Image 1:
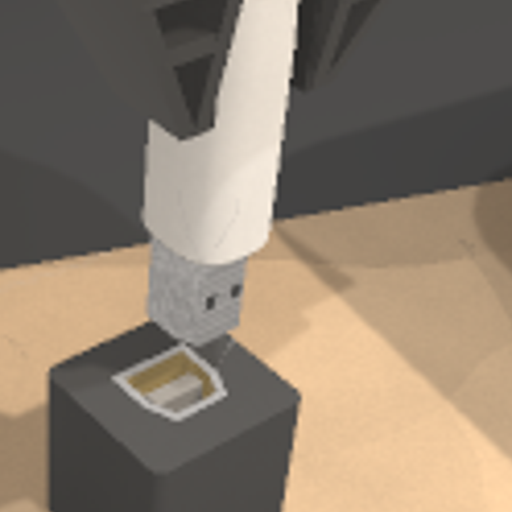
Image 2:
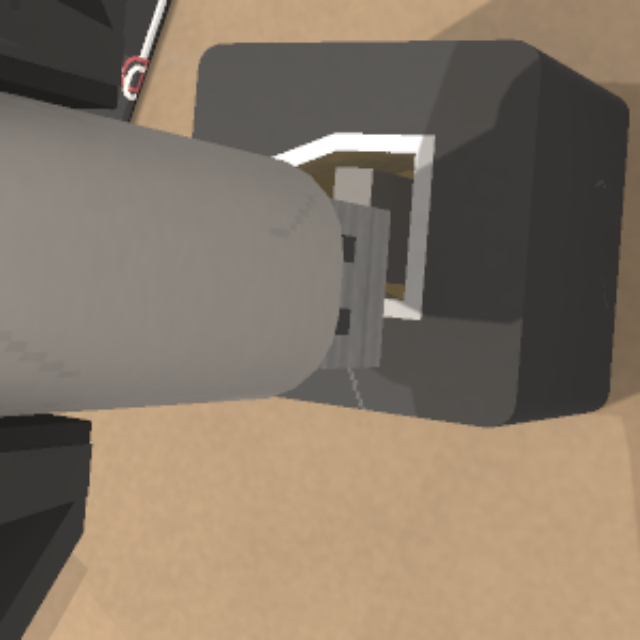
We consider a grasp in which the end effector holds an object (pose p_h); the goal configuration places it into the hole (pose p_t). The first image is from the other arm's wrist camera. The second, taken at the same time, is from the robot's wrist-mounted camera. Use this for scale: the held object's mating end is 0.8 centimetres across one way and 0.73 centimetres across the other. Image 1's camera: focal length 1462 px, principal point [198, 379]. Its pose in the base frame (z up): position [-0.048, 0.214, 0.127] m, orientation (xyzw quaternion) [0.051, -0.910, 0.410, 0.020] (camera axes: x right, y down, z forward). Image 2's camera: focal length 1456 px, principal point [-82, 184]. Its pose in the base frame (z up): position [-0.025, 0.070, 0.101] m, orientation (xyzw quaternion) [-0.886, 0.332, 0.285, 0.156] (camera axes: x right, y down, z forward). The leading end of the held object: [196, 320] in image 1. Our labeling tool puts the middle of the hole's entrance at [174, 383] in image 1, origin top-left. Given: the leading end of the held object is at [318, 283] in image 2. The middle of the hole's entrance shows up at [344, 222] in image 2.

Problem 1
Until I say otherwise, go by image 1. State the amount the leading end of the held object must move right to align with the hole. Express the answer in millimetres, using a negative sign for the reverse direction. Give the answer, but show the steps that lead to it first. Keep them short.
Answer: Tip at [196, 320], hole at [174, 383]
Gap along the axis ≈ 6.3 mm
Pushed straight in, it lands at [192, 364]
Its miss has a component of 15.3 px right
Scale that way ≈ 9.14 px/mm
Offset = 15.3 / 9.14 = 1.7 mm
Answer: -1.7
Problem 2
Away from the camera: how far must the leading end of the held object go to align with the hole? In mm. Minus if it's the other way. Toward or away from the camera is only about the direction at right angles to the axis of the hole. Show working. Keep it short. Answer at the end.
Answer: Image 1: tip at [196, 320], hole at [174, 383]
Image 2: tip at [318, 283], hole at [344, 222]
Let g be the gap along the axis, d the offset away from image 1's camera, and s the offset to the right in image 1
s ≈ 1.7 mm
In image 1 it looks 7.0 mm out along the axis: 0.75 g + 0.67 d = 7.0
In image 2 it looks 0.7 mm out along the axis: 0.37 g - 0.74 d + 0.56 s = 0.7
Solving: g = 6.2 mm, d = 3.5 mm
Answer: -3.5
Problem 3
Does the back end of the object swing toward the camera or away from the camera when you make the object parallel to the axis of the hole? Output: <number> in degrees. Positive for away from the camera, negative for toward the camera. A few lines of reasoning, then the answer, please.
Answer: If it were straight, the object would be seen about 51° from end-on
It's seen about 51° from end-on
Its back end leans 51 - 51 = 0°
Answer: 0
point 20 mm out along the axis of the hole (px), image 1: [188, 234]
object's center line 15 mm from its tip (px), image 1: [207, 205]
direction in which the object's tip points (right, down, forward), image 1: [-0.08, 0.74, 0.66]
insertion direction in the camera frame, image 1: [-0.08, 0.75, 0.66]
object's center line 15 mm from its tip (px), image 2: [187, 271]
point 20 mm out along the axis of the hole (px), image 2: [180, 193]
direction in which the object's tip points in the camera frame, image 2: [0.61, 0.09, 0.79]
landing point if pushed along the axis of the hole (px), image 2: [362, 286]
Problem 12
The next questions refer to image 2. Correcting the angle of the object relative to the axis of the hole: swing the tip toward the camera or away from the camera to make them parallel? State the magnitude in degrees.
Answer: 0°
